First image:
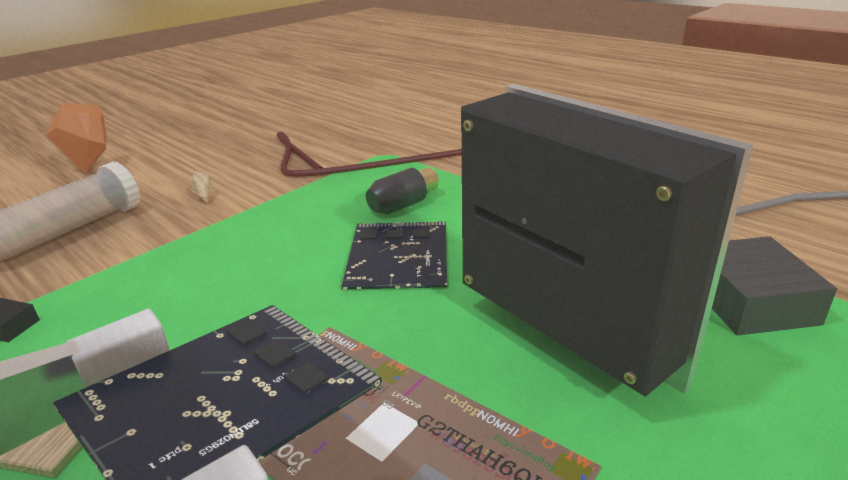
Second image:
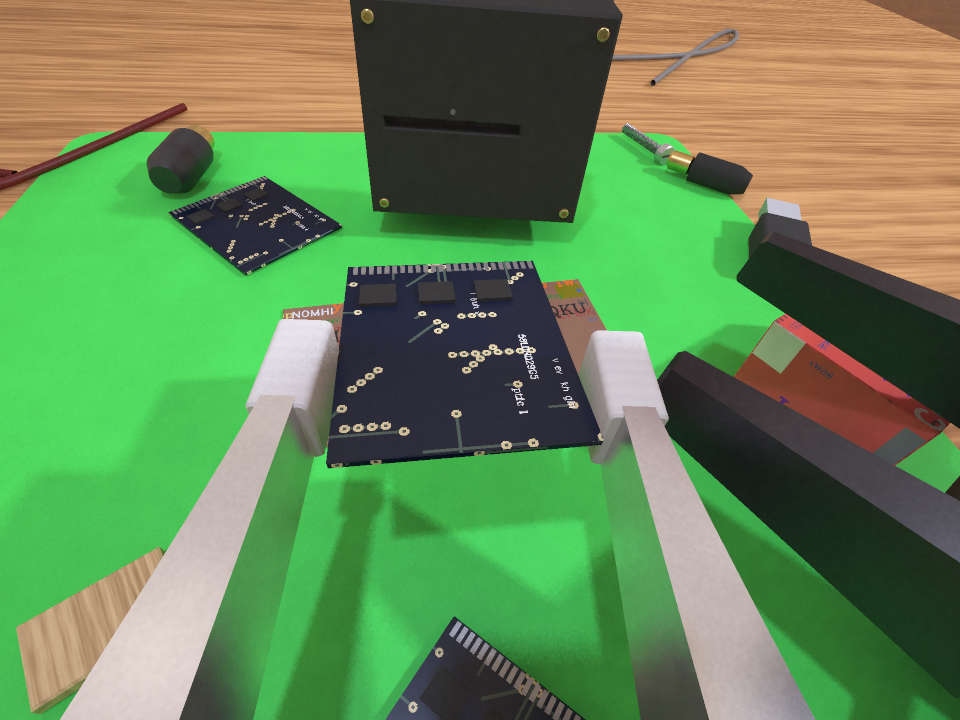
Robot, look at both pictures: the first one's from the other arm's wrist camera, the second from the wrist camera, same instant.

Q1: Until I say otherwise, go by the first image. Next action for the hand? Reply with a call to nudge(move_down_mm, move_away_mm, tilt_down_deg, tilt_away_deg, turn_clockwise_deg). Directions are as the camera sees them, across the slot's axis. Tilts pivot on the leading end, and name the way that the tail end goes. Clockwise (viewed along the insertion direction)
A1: nudge(-1.6, -0.6, -1, 9, 1)

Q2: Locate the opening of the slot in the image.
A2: (523, 234)

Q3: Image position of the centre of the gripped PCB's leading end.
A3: (322, 340)

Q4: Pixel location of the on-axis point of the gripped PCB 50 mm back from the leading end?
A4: (145, 432)

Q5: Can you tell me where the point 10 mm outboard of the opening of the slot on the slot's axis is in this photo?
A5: (504, 243)

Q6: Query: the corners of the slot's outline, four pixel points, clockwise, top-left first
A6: (474, 205), (583, 257), (582, 267), (474, 214)

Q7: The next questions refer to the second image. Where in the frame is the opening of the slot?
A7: (452, 126)

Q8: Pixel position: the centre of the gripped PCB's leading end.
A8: (442, 266)

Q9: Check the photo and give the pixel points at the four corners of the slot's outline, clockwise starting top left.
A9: (383, 116), (520, 126), (519, 136), (384, 127)

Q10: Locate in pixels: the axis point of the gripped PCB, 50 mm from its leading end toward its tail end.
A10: (463, 406)

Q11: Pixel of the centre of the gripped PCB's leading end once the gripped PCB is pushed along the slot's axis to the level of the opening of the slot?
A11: (454, 130)

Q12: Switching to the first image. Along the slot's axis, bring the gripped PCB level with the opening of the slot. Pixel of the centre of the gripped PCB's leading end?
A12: (524, 238)
